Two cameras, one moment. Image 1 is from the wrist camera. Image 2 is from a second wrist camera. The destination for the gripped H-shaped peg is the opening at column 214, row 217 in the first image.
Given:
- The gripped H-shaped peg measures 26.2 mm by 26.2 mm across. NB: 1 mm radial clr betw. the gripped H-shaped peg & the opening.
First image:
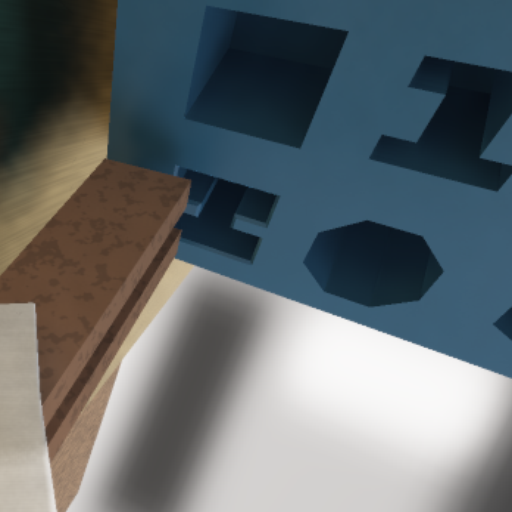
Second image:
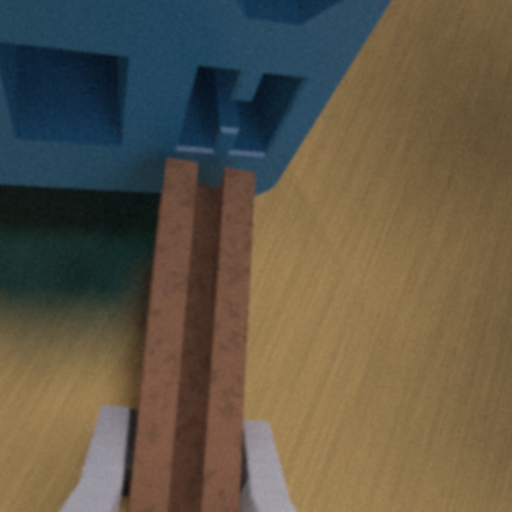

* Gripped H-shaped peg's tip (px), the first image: (141, 207)
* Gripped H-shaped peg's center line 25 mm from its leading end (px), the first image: (107, 254)
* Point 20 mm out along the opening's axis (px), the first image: (191, 262)
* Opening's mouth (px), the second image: (235, 117)
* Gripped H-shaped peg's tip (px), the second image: (203, 192)
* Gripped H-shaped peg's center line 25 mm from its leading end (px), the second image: (197, 264)
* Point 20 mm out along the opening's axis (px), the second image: (242, 179)
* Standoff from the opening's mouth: 11 mm
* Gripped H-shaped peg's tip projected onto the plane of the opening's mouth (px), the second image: (201, 163)
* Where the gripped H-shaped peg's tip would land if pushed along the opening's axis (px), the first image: (155, 184)
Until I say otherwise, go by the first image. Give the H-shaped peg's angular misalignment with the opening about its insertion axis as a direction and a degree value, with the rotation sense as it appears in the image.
anticlockwise 3 deg
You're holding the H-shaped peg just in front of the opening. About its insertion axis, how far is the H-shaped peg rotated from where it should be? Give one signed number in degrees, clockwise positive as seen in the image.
-3°
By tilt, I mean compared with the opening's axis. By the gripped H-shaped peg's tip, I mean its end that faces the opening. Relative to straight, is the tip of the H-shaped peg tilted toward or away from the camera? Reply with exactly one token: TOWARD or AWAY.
AWAY
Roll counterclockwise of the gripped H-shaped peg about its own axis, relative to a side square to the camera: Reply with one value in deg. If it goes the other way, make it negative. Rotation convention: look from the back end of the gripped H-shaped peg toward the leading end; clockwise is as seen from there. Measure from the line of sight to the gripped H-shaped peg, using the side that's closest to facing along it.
23
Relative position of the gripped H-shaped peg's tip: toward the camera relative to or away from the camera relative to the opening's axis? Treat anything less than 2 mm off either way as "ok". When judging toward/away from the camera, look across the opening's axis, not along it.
ok
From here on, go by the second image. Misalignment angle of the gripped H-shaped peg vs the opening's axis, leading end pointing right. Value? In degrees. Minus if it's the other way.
9
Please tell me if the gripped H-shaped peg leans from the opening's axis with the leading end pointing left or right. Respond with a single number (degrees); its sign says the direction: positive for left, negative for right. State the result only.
-9
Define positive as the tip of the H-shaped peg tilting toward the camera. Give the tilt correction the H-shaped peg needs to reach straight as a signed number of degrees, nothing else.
3
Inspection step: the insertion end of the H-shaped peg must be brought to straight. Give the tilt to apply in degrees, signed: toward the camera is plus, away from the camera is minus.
3°
